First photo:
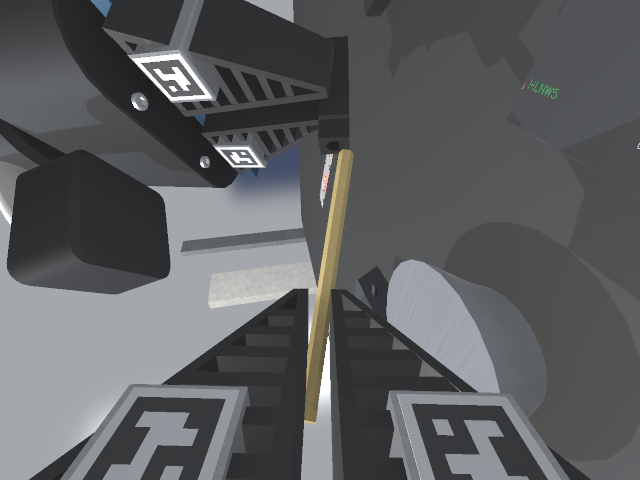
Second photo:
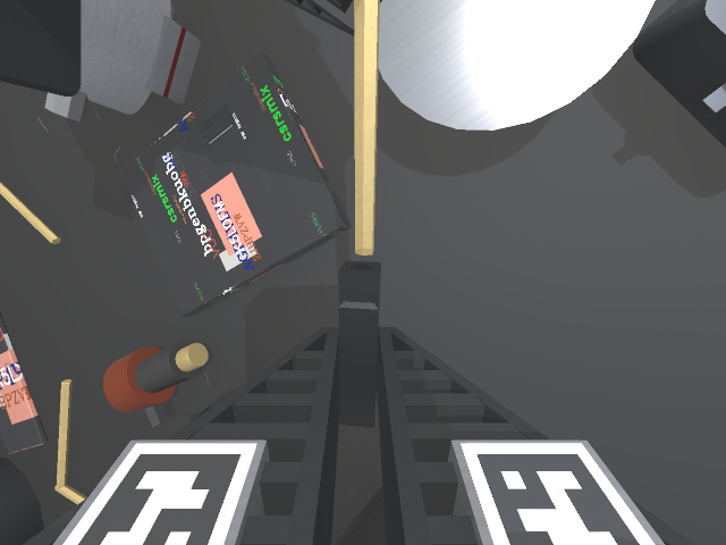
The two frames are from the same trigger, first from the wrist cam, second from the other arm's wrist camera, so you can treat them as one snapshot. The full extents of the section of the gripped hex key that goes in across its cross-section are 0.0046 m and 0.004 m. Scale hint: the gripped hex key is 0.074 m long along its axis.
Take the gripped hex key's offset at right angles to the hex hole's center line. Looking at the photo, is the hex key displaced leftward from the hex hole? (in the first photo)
No
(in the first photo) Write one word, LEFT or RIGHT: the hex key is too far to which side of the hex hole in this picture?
RIGHT
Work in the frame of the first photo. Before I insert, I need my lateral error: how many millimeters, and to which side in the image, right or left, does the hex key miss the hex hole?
3.7 mm, right
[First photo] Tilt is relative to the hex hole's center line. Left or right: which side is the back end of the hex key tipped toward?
Left
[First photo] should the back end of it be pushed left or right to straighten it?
right
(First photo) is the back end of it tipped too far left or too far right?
left
